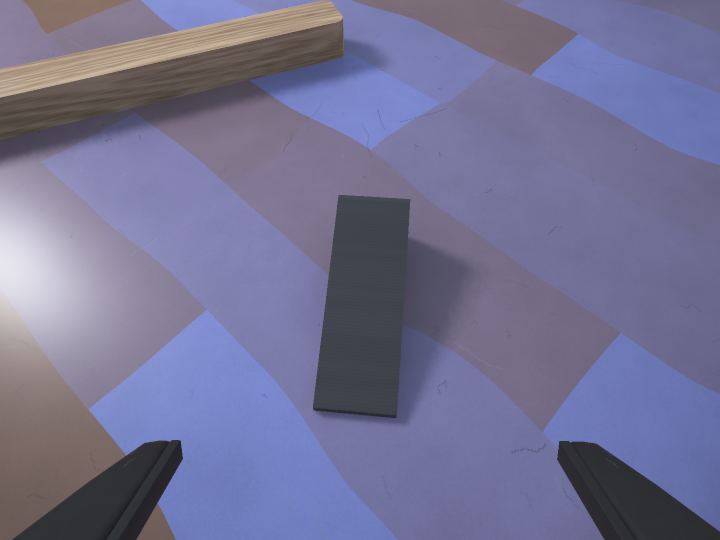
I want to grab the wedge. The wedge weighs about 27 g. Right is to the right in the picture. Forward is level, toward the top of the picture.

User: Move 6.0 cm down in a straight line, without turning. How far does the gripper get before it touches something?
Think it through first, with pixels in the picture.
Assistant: Path of the gripper's tip: [368, 448] to [369, 503]
Height above the table: 6.9 cm to 0.9 cm
Nothing is in the way.
Answer: All the way
